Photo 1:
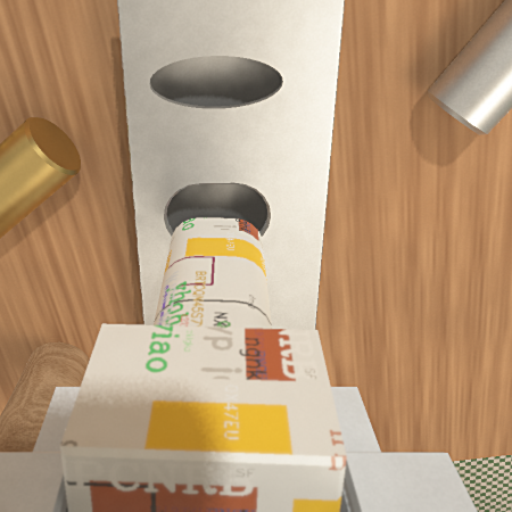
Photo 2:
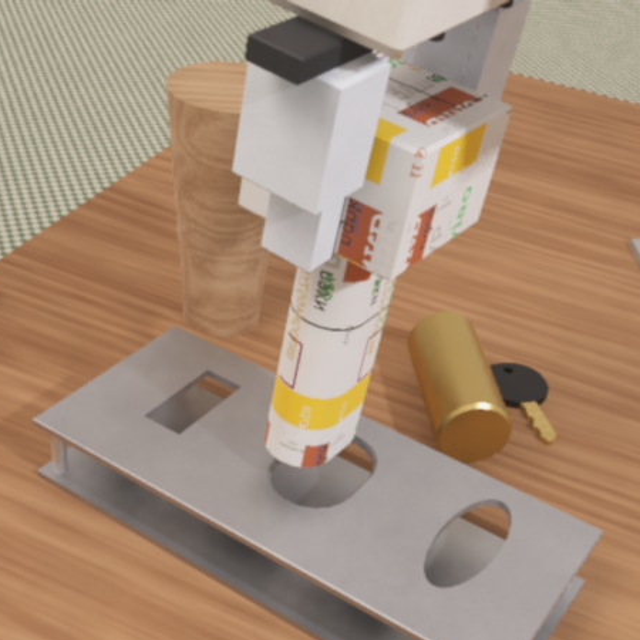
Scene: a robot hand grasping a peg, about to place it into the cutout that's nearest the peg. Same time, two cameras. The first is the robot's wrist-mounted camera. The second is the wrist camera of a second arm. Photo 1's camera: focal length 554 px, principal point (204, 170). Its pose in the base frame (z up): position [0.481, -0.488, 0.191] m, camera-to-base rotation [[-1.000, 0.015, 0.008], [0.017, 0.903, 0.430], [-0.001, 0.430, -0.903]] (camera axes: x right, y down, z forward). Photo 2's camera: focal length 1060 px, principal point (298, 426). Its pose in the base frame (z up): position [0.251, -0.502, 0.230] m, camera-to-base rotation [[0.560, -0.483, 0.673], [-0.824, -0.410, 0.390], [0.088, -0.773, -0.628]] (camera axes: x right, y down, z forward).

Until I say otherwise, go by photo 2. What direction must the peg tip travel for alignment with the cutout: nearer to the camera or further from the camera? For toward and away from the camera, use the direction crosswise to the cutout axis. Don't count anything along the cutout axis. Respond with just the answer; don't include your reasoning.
nearer

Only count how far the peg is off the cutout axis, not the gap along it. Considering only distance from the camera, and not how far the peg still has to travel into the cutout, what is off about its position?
It is too far from the camera

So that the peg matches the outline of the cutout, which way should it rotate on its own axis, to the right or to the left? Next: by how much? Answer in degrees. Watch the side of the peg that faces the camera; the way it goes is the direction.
right, 1°

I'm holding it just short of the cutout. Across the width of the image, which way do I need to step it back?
To the right.

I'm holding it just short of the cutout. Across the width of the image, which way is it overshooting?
To the left.

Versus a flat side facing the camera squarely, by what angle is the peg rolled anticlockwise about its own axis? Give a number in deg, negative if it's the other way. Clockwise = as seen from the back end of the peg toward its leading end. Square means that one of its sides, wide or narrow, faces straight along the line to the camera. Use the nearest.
-26

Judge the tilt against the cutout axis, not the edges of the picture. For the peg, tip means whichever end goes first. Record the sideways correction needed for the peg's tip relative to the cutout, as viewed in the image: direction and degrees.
Right, 5°
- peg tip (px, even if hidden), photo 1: (216, 244)
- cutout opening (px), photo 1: (217, 217)
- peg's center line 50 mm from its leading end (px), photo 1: (212, 329)
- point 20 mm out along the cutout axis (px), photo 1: (218, 245)
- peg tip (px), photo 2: (309, 436)
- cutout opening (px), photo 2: (323, 466)
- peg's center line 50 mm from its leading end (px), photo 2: (340, 305)
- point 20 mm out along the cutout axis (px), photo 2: (329, 418)
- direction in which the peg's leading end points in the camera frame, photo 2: [-0.17, 0.76, 0.62]
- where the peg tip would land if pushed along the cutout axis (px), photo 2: (307, 457)
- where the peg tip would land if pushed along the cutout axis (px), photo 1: (216, 231)
